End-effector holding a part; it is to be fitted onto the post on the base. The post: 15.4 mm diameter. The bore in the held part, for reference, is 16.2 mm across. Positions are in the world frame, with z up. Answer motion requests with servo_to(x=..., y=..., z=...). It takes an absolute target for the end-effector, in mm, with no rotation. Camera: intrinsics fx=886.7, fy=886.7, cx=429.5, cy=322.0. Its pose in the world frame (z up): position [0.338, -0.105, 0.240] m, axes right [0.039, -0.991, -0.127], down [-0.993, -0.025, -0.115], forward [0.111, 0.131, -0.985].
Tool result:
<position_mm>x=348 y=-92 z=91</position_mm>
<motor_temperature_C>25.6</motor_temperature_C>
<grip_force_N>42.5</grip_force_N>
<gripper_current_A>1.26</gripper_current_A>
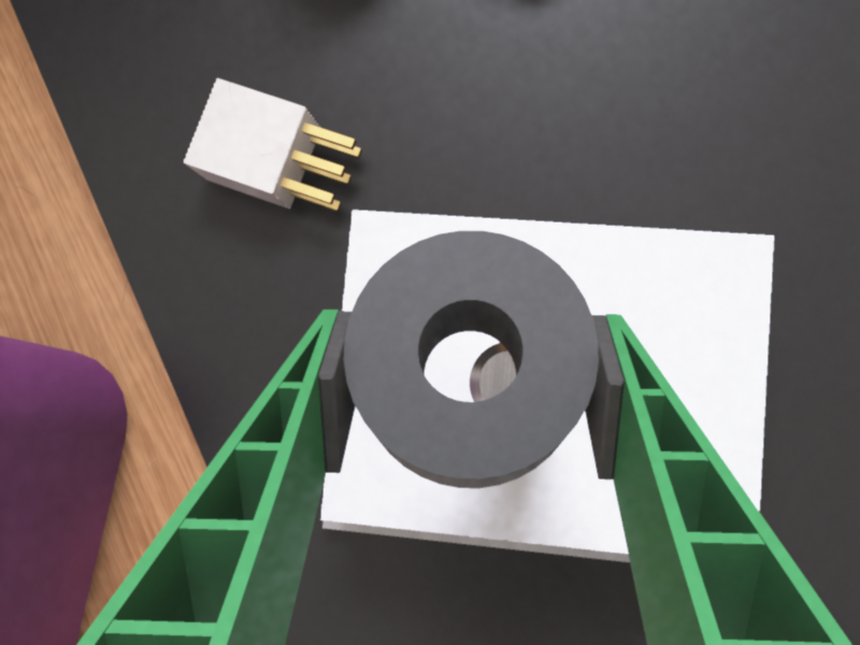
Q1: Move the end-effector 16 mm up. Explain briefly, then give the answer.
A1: Now at x=348 y=-92 z=91
Move by x=0 y=0 z=16
x: 348 + 0 = 348
y: -92 + 0 = -92
z: 91 + 16 = 107
Answer: servo_to(x=348, y=-92, z=107)
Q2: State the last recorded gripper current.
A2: 1.26 A
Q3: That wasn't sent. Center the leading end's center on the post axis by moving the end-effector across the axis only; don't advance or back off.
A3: servo_to(x=347, y=-99, z=91)
